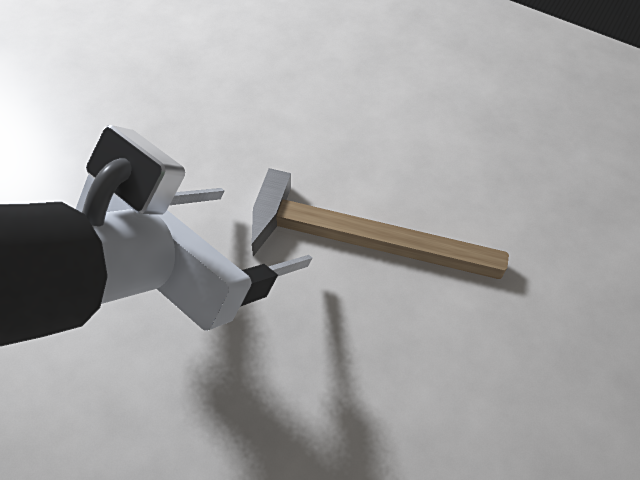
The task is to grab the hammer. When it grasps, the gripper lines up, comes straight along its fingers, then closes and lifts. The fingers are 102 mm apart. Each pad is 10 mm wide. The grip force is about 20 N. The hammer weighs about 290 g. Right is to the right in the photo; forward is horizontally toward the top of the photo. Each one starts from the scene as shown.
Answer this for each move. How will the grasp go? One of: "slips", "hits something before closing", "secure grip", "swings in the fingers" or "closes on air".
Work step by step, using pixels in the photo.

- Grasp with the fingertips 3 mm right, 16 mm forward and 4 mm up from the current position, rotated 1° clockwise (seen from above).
Open fingertips: [228, 177] and [309, 241]
Their height above the table: 25 mm
Way in: clear.
The fingers overlap it by 1 mm from their tips.
They meet a corner or a slope.
That's too steep for friction to hold.
Answer: slips

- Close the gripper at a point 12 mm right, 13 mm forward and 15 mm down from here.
Open fingertips: [238, 193] and [319, 255]
Their height above the table: 6 mm
Way in: clear.
The fingers overlap it by 31 mm from their tips.
Width at the pads: 30 mm
Once gripped, the pads press on it about 5° from head-on.
Weight: about 290 g
Center of mass: [286, 210]
The pads can hold that.
Answer: secure grip
